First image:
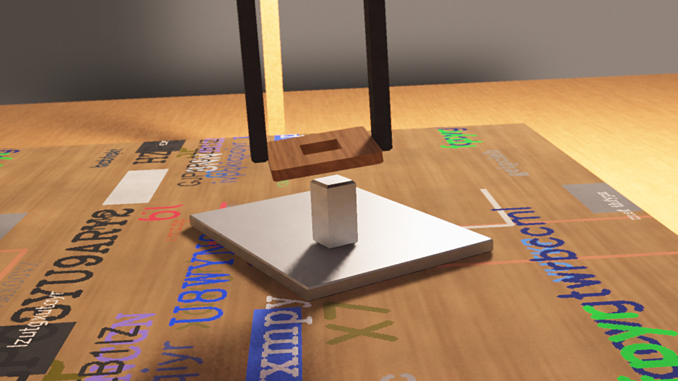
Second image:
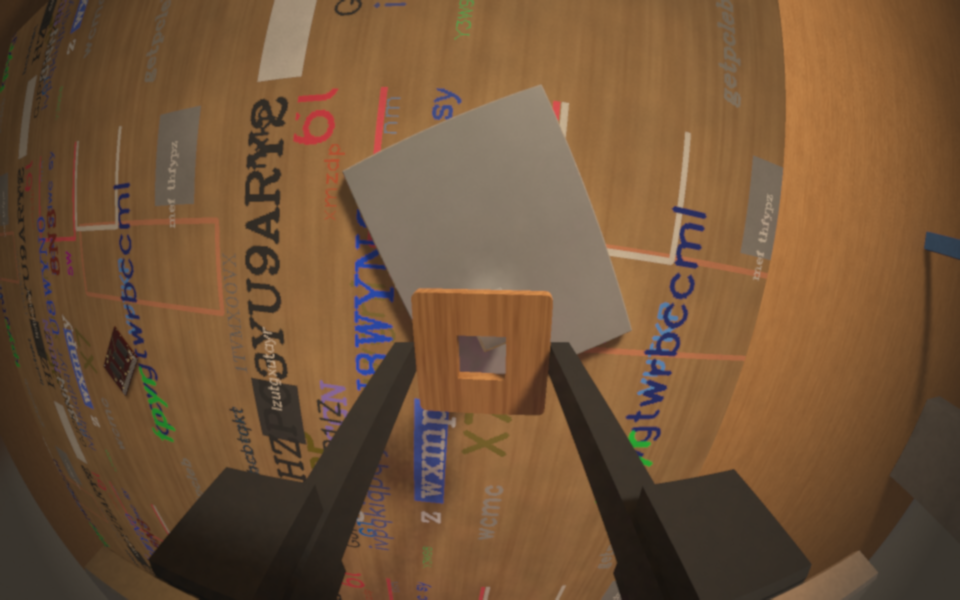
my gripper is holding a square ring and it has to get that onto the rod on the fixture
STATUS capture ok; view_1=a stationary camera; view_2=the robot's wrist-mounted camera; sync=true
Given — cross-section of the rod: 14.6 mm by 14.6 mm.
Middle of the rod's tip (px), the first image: [332, 179]
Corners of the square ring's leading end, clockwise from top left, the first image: [265, 152], [364, 135], [384, 163], [273, 182]
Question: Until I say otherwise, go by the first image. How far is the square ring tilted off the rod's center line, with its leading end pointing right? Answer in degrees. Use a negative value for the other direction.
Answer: 5.4
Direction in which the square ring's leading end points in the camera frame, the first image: [0.13, 0.94, 0.33]
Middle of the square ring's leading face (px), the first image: [321, 157]
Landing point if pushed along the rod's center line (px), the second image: [482, 340]
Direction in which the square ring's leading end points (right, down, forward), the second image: [0.08, -0.34, 0.94]
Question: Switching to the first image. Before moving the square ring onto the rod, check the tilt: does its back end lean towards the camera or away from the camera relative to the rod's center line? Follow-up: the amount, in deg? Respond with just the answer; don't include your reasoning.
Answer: Towards, 3.3°
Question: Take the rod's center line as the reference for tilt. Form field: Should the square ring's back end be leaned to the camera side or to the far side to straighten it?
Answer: The back end should be leaned 3.3° to the far side.
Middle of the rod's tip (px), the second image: [494, 329]
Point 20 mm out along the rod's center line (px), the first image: [330, 134]
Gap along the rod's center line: 11.1 mm
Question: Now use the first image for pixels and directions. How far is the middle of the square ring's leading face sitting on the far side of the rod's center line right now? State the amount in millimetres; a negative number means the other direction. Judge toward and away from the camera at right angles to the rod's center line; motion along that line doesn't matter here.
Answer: -4.6
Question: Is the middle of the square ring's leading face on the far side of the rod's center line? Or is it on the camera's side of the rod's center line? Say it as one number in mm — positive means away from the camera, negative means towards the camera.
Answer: -4.6
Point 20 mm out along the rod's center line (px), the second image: [497, 351]
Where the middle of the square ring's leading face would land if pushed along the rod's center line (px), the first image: [323, 182]
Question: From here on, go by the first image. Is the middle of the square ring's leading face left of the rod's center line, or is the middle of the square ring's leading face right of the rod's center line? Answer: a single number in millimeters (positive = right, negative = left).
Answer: -4.2
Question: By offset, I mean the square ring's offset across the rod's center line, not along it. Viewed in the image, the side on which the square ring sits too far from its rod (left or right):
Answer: Left
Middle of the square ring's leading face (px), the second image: [482, 352]
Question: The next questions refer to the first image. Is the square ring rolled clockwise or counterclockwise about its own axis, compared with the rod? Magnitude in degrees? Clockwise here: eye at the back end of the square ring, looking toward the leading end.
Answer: Clockwise, 23.1°
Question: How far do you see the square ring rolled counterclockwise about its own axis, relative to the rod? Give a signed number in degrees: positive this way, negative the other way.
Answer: -23.1
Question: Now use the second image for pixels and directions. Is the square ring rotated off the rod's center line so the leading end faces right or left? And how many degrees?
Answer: Right, 6.0°
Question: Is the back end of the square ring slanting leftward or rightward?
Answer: It slants leftward.
